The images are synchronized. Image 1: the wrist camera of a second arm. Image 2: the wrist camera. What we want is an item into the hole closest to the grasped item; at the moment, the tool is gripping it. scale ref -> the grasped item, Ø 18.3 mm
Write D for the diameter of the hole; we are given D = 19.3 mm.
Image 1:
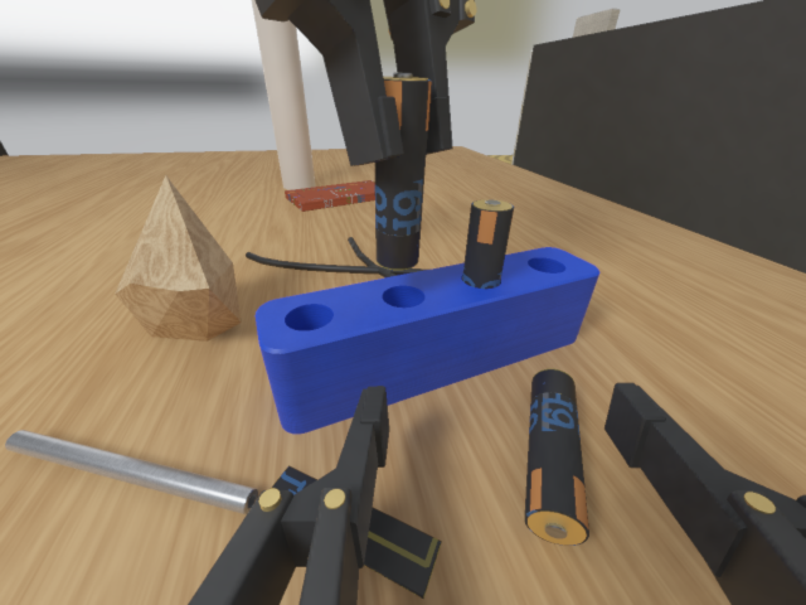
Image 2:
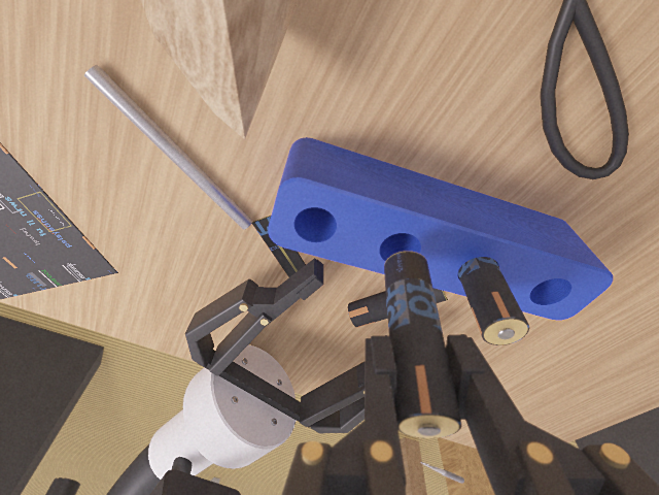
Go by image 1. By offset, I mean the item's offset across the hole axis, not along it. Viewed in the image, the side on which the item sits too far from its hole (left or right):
Left
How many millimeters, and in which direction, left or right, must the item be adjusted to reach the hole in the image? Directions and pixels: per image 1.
2.9 mm, right
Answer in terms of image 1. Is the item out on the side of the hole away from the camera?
Yes
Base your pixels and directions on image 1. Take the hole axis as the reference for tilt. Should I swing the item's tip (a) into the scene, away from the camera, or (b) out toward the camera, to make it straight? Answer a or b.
b
